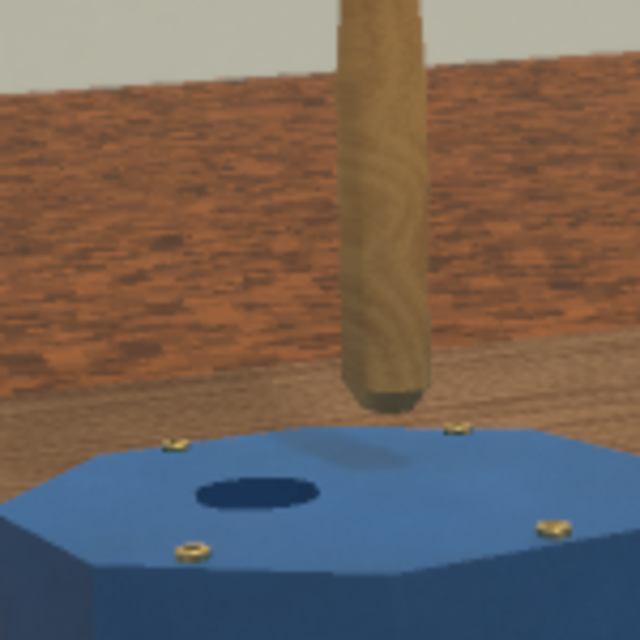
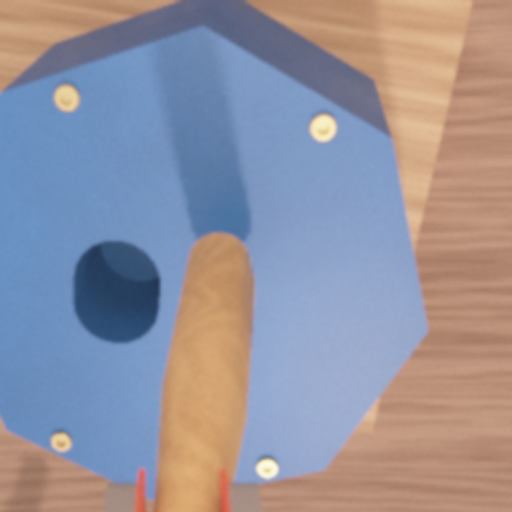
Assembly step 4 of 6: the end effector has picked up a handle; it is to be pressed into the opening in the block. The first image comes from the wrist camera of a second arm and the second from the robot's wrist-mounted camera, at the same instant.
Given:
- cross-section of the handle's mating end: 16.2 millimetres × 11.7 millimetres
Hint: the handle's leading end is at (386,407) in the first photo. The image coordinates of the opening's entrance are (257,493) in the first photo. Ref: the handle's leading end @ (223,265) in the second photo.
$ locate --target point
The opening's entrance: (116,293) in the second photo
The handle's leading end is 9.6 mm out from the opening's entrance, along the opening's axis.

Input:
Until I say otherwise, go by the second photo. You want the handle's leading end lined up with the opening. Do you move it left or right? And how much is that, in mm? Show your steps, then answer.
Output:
Leading end at (223,265), opening at (116,293)
Gap along the axis ≈ 9.6 mm
Pushed straight in, it lands at (225,247)
Its miss has a component of 92.7 px right
Scale that way ≈ 4.93 px/mm
Offset = 92.7 / 4.93 = 18.8 mm
Final answer: left, 18.8 mm

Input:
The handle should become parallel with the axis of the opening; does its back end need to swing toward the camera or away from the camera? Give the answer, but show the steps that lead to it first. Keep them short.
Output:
If it were straight, the handle would be seen about 21° from end-on
It's seen about 24° from end-on
Its back end leans 24 - 21 = 3° away from the camera, so its leading end points toward the camera
Final answer: toward

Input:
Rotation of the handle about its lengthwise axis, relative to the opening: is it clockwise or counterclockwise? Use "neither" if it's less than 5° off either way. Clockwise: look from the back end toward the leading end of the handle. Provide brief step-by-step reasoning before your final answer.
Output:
Across its leading end, its midline runs from (205,268) to (241,261)
Matched to the opening, that would run from (204,263) to (241,267)
So it's rolled about 19° counterclockwise
Final answer: counterclockwise

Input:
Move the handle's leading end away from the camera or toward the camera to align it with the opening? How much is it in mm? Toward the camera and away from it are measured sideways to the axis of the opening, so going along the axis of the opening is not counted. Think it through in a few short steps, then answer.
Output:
The second photo: leading end at (223,265), opening at (116,293)
The first photo: leading end at (386,407), opening at (257,493)
Let g be the gap along the axis, d the offset away from the second photo's camera, and s the offset to the right in the second photo
s ≈ 18.8 mm
In the second photo it looks -12.6 mm out along the axis: 0.41 g + 0.9 d - 0.1 s = -12.6
In the first photo it looks 12.3 mm out along the axis: 0.98 g - 0.21 d - 0.03 s = 12.3
Solving: g = 9.6 mm, d = -16.3 mm
Final answer: away, 16.3 mm

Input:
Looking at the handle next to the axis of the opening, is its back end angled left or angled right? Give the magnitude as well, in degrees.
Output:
right, 1°

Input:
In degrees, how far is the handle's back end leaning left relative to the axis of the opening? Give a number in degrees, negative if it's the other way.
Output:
-1
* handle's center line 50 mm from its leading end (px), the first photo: (380,81)
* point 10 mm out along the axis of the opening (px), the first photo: (253,426)
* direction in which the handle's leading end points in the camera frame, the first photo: [0.02, 0.98, 0.20]
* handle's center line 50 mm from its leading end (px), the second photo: (204,401)
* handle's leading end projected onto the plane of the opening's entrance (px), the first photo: (388,467)
